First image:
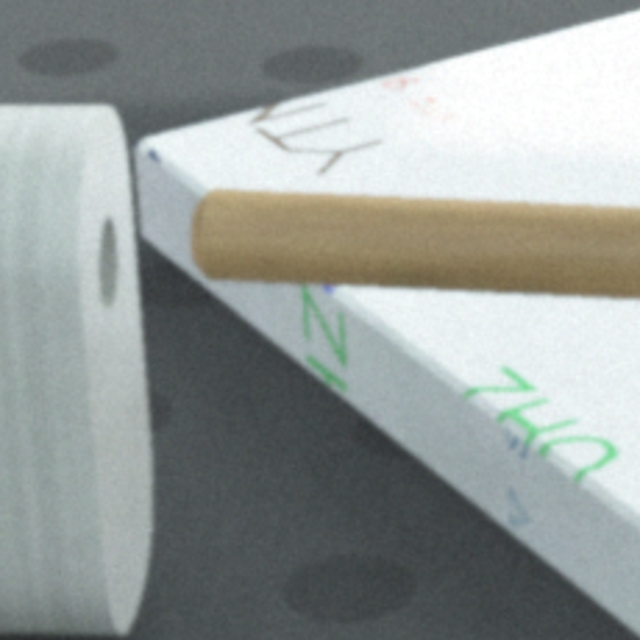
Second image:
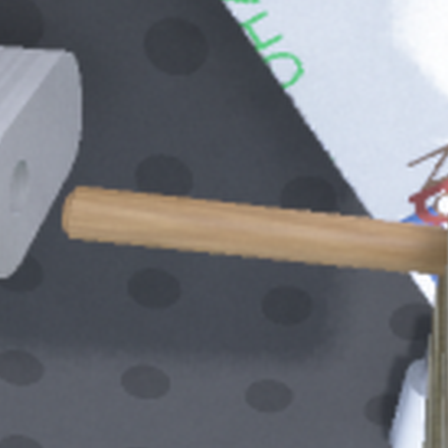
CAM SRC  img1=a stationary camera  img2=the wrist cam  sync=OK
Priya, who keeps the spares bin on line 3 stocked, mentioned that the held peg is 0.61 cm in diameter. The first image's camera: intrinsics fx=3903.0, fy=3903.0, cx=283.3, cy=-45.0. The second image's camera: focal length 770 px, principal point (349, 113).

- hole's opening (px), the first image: (108, 264)
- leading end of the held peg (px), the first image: (197, 233)
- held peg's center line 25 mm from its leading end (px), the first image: (574, 250)
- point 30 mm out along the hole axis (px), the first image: (558, 265)
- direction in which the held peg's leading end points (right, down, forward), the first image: [-0.98, -0.03, 0.20]
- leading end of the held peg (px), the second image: (67, 211)
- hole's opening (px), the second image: (19, 188)
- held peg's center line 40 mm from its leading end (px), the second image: (399, 246)
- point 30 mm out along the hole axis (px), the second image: (270, 204)
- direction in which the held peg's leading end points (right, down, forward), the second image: [-0.99, -0.12, -0.11]
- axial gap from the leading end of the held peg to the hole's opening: 6.3 mm
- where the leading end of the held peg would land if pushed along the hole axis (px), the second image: (12, 207)
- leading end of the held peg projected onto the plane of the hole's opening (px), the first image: (103, 233)
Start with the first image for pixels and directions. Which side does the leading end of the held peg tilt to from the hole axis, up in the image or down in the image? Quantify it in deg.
up, 2°
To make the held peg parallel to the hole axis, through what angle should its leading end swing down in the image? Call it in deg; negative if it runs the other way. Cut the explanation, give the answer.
2
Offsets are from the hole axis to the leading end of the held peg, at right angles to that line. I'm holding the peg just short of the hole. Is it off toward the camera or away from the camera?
It's off toward the camera.
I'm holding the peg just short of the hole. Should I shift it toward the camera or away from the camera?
I should shift it away from the camera.
